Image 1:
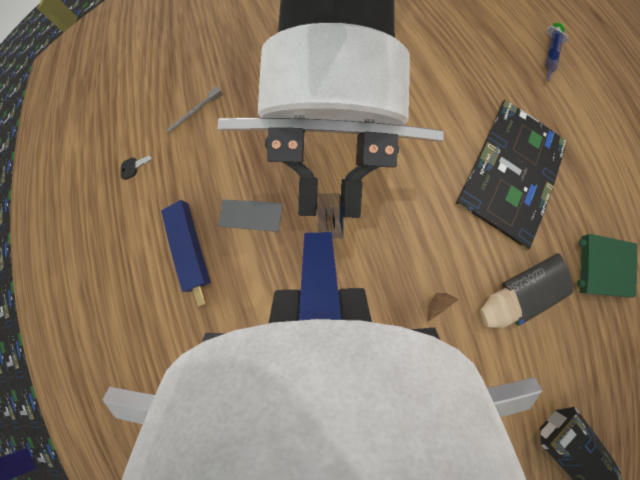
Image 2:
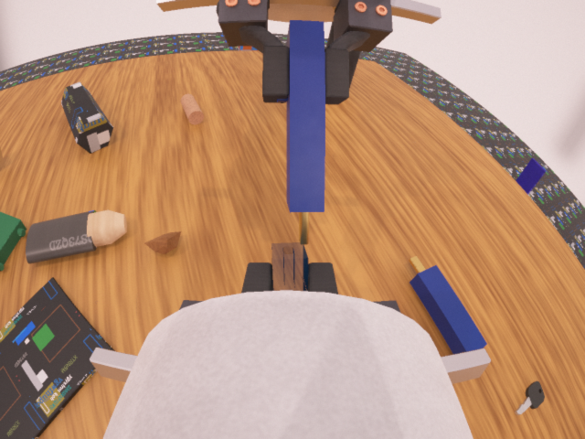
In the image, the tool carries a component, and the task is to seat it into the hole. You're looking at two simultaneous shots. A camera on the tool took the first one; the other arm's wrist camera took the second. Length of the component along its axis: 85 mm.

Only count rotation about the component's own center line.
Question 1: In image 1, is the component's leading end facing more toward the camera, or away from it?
away
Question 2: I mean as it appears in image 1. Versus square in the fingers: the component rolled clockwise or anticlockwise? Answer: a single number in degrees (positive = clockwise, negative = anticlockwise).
0
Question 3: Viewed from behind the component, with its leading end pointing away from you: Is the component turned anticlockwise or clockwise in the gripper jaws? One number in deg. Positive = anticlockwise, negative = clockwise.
0
